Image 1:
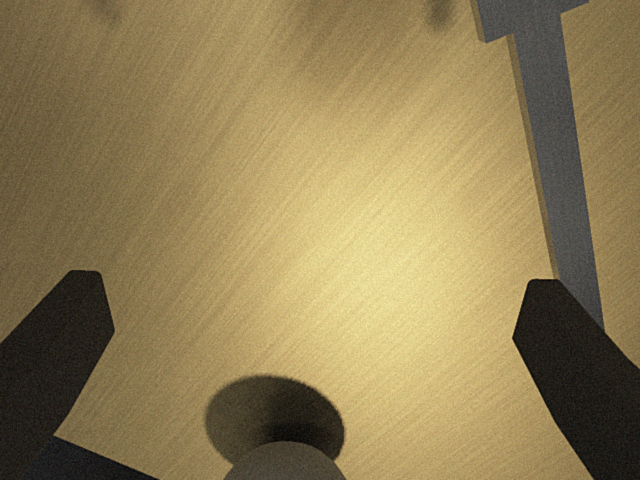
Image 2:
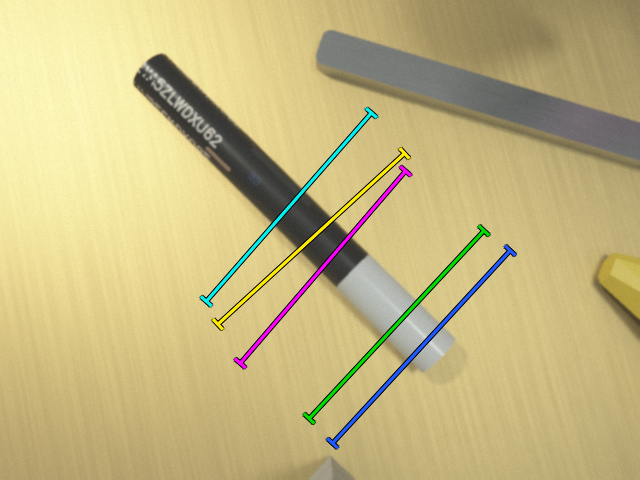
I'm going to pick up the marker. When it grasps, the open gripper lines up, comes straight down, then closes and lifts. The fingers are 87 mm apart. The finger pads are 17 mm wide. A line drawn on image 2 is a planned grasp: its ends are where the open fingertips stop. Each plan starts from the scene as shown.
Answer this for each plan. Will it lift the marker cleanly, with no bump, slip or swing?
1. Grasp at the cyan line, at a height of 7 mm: Yes
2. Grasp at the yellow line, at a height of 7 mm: Yes
